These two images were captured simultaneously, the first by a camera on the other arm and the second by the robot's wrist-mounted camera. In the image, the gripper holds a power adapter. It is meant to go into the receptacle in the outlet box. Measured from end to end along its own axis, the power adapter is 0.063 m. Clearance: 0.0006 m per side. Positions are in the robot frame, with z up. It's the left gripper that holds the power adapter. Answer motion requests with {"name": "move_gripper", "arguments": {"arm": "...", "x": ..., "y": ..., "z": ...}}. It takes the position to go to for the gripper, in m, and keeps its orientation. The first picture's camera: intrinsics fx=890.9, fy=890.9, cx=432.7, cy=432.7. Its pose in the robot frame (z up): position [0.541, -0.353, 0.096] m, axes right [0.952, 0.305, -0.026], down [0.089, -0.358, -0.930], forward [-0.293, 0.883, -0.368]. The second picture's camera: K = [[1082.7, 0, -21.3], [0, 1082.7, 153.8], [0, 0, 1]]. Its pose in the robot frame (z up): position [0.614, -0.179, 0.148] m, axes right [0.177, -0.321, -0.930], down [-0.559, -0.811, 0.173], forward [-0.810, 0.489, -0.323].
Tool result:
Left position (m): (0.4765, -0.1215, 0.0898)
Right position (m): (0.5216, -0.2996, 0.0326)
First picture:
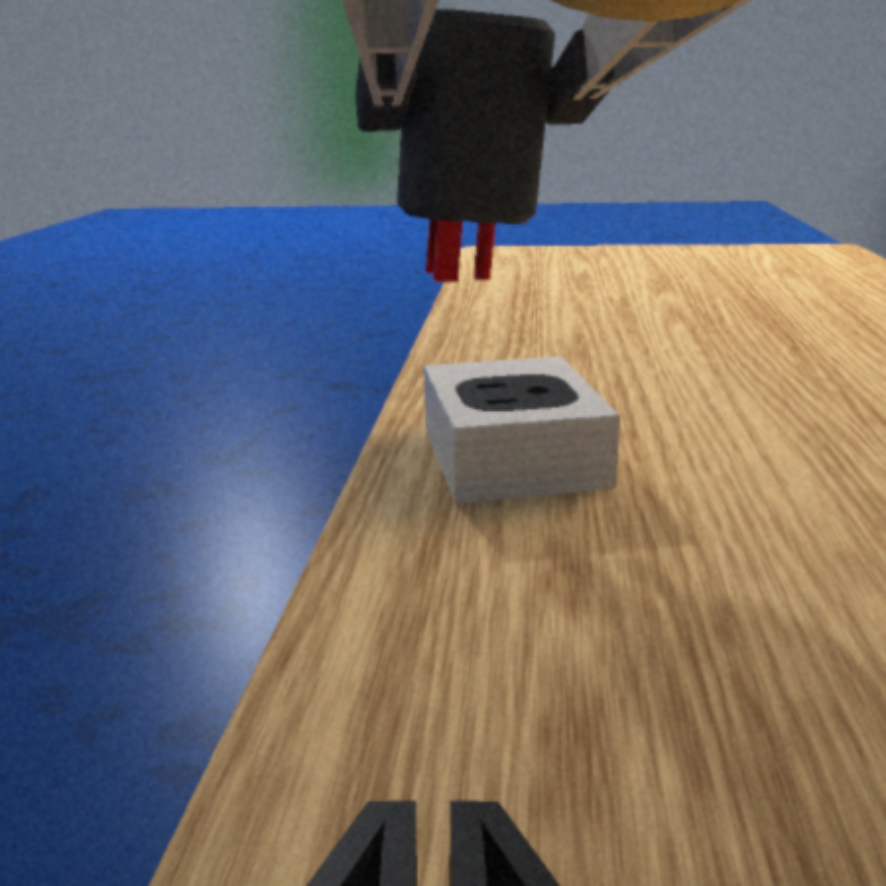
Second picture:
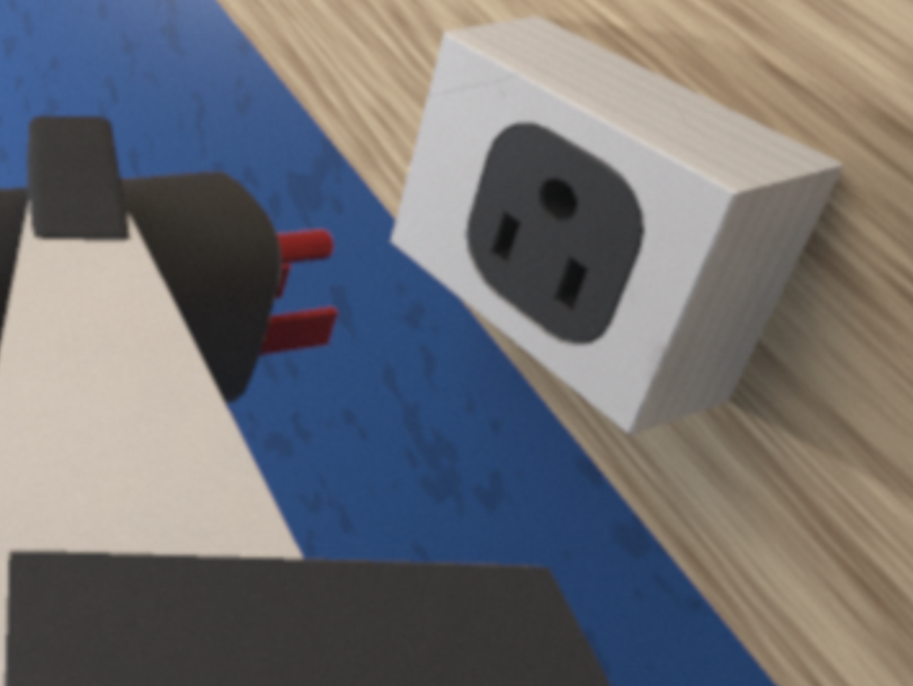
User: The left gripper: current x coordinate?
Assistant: 0.4765
